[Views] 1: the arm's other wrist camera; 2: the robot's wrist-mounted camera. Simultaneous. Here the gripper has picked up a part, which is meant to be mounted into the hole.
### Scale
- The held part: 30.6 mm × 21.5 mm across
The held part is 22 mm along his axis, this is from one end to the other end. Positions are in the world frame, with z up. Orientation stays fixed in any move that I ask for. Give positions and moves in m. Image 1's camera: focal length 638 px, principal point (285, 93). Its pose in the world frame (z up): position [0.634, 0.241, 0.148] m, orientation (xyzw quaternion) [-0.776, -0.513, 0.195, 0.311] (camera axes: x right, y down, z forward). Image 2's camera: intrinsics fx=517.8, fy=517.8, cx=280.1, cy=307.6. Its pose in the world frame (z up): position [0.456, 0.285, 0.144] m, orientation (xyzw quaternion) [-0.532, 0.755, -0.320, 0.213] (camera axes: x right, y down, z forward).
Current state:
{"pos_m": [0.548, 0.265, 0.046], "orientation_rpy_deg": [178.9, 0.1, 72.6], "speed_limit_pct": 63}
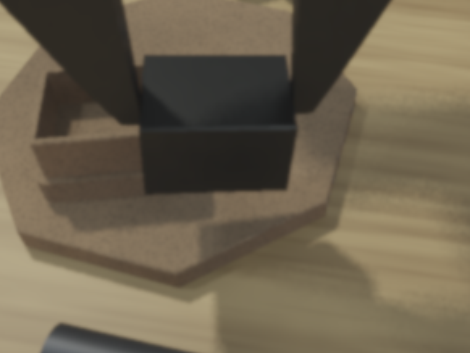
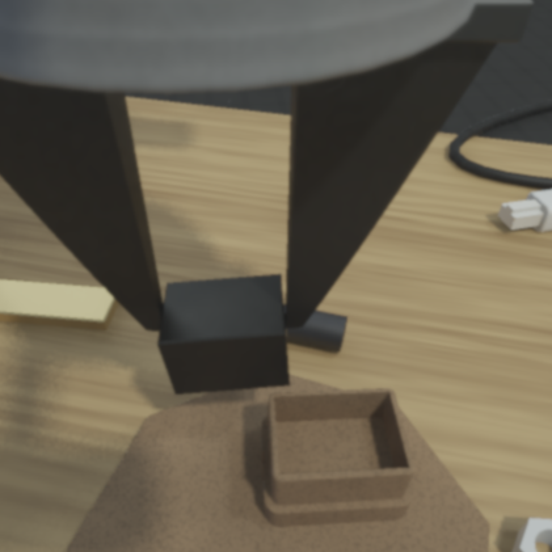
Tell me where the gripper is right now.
[0.548, 0.265, 0.046]

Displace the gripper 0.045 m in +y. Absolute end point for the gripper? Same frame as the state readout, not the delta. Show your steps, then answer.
Now at [0.548, 0.265, 0.046]
Move by [0.000, 0.045, 0.000]
x: 0.548 + 0.000 = 0.548
y: 0.265 + 0.045 = 0.310
z: 0.046 + 0.000 = 0.046
Answer: [0.548, 0.310, 0.046]
